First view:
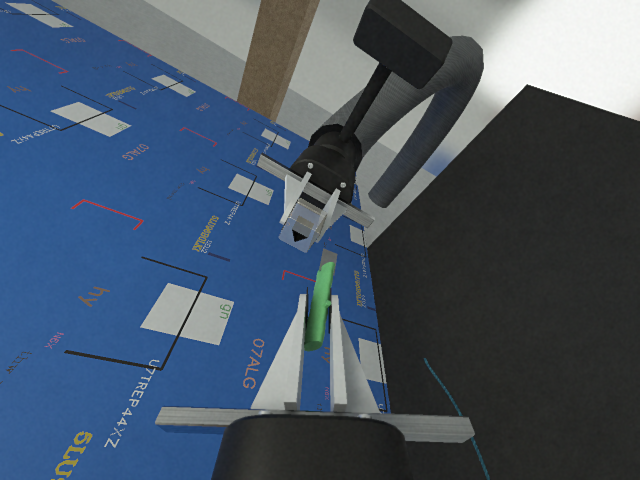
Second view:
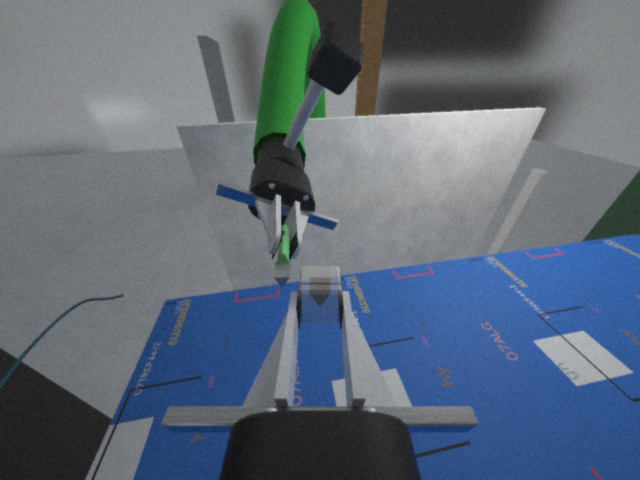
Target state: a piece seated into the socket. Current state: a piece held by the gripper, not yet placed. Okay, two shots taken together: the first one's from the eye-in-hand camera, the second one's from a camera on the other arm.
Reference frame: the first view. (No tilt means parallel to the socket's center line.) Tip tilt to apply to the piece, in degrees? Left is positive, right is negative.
-6°
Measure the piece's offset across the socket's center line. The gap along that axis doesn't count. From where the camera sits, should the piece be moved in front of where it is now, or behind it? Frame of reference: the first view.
in front
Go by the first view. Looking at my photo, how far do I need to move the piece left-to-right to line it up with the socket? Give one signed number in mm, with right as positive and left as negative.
-24.1 mm
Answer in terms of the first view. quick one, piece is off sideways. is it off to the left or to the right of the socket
to the right
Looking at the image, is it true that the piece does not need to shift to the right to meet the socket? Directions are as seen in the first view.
Yes
